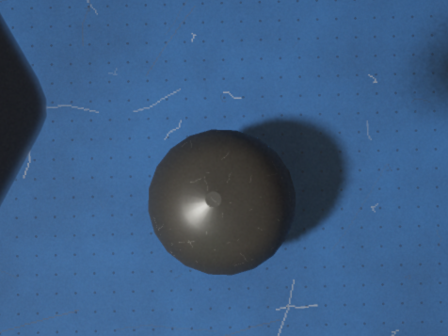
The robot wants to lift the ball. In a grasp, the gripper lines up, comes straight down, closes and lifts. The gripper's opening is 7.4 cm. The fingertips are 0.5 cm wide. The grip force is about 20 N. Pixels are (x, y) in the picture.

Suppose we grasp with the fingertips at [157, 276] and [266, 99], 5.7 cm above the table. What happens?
It slips out of the fingers as they lift.
